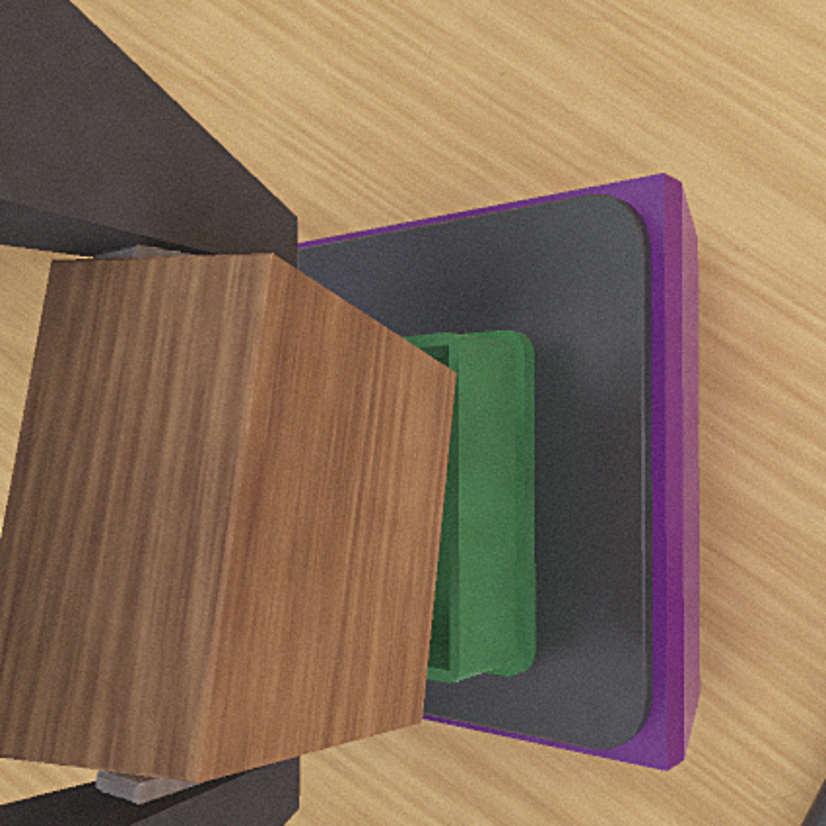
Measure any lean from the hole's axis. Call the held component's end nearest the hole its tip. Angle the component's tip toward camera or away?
toward

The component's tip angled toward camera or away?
away

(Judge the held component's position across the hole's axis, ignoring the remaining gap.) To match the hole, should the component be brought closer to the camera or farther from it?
Farther

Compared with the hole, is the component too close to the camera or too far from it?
Too close

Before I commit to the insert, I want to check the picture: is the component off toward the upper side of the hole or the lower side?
It's off toward the lower side in the picture.

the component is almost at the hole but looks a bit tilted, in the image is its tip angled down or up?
its tip is angled down.
